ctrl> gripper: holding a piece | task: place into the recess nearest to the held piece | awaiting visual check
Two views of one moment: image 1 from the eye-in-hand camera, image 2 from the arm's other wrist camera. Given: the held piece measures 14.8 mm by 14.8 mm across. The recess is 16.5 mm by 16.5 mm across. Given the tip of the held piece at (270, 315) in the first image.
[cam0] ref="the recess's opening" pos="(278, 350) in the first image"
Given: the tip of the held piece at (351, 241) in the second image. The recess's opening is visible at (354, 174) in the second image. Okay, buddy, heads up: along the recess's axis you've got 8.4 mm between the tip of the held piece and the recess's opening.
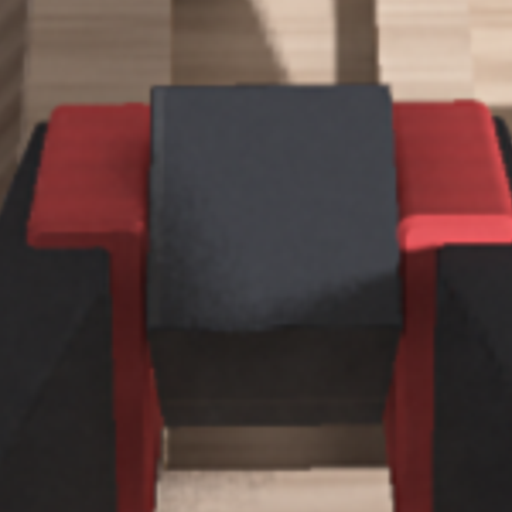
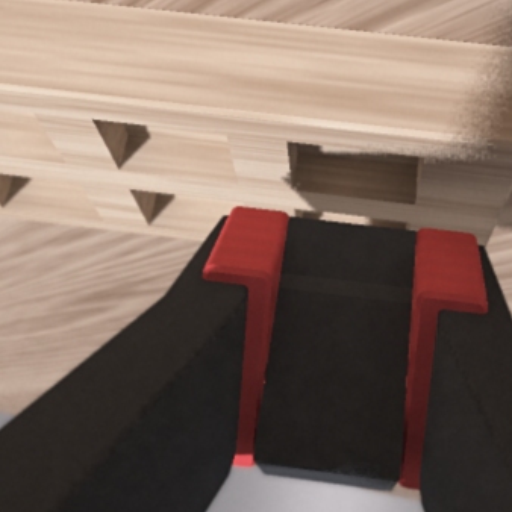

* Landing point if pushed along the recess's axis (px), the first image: (270, 346)
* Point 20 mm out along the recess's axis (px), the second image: (335, 341)
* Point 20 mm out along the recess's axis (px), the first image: (282, 273)
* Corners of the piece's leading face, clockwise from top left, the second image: (289, 215), (417, 230), (408, 266), (294, 252)
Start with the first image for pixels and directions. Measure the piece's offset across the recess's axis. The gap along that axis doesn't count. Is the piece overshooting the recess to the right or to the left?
left
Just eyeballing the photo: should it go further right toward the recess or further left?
It should go further right.
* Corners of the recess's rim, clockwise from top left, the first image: (167, 238), (387, 236), (397, 469), (163, 471)
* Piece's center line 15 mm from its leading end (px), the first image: (271, 252)
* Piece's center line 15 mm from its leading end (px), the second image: (337, 374)
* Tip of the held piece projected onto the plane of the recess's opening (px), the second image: (359, 176)
